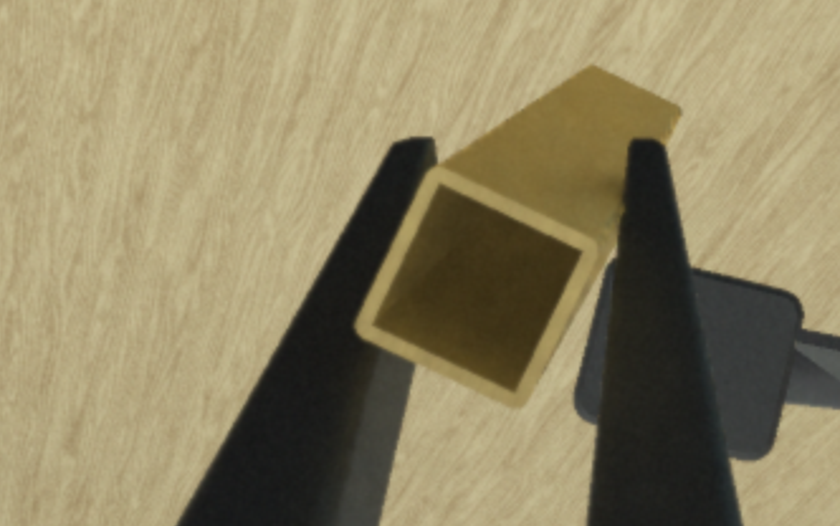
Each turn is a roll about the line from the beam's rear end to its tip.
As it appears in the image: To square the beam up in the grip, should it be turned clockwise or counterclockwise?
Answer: counterclockwise

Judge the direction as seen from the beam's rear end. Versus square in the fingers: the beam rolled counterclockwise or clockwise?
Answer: clockwise
